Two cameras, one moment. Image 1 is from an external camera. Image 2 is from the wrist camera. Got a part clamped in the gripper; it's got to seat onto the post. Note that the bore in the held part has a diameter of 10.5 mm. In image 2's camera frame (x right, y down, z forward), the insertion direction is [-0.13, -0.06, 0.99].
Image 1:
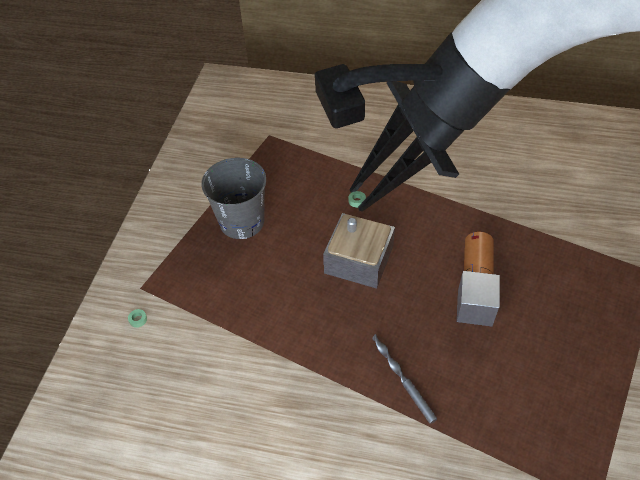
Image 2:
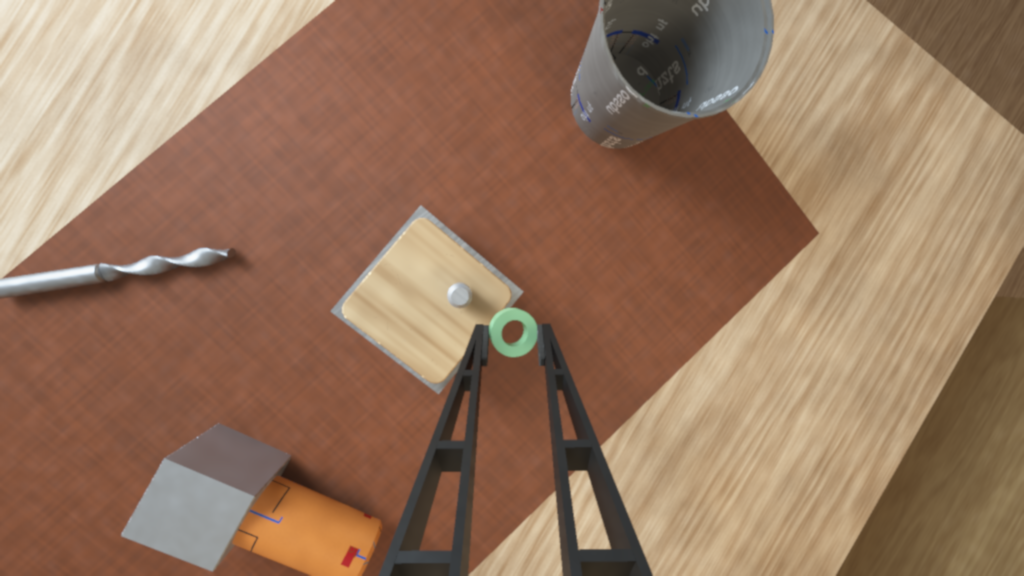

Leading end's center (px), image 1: [357, 201]
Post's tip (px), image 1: [352, 220]
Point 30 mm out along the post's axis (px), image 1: [352, 201]
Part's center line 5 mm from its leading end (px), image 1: [357, 198]
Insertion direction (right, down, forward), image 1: [0.02, 0.62, 0.78]
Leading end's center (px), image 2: [511, 330]
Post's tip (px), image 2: [459, 296]
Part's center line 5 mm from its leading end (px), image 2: [513, 332]
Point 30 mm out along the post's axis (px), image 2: [459, 303]
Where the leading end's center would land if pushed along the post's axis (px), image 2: [510, 329]
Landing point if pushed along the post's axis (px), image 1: [357, 203]

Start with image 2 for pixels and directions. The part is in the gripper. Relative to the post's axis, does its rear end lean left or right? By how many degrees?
Right, 5 deg

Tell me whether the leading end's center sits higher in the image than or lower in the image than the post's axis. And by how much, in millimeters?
Lower, 13.8 mm

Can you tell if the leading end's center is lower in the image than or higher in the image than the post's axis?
Lower

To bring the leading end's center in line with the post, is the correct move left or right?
Left
